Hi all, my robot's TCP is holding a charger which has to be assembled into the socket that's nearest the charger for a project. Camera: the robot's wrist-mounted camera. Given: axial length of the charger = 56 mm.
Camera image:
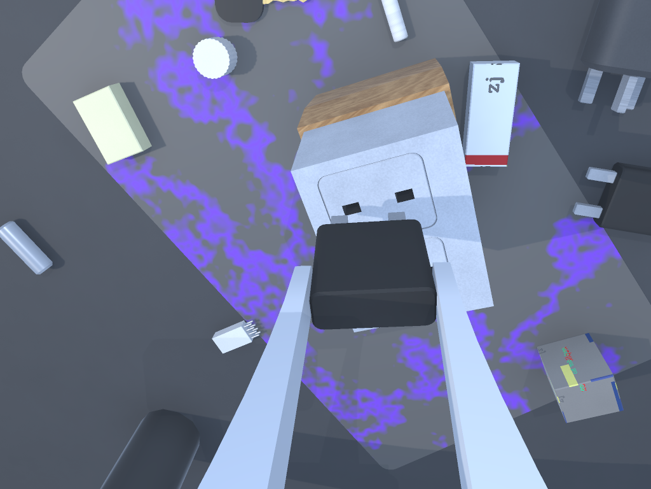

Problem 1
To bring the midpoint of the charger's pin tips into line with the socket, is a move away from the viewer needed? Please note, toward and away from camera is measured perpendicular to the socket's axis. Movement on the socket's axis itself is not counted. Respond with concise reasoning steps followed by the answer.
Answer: Tip at (367, 217), socket at (377, 202)
Gap along the axis ≈ 9.5 mm
Pushed straight in, it lands at (368, 206)
Its miss has a component of 3.7 px away from the viewer
Scale that way ≈ 2.19 px/mm
Offset = 3.7 / 2.19 = 1.7 mm
Answer: no

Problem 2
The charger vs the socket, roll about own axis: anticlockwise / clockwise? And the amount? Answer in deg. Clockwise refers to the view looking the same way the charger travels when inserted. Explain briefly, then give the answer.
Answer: Across its tip, its midline runs from (331, 219) to (404, 215)
Matched to the socket, that would run from (333, 226) to (403, 208)
So it's rolled about 13° clockwise
Answer: 13 deg clockwise

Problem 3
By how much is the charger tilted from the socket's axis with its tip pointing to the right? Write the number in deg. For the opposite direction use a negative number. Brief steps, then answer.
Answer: Tip at (367, 217)
50 mm back along its center line: (372, 298)
If it were straight, that would be at (365, 298)
The difference has a component of 6.7 px to the right
At about 3.27 px/mm, that's 6.7 / 3.27 = 2.0 mm
Its rear end leans asin(2.0 / 50) = 2° that way, so its tip points to the left
Answer: -2

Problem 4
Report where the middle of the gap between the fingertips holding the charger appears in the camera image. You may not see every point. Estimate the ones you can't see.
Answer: (371, 275)

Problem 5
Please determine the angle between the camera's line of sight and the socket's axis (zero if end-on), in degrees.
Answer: 28

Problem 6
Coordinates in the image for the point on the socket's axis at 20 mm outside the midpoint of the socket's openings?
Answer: (378, 227)

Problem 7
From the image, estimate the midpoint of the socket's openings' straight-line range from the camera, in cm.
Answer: 20.5 cm

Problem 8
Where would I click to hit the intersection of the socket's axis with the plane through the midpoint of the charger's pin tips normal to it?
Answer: (378, 214)
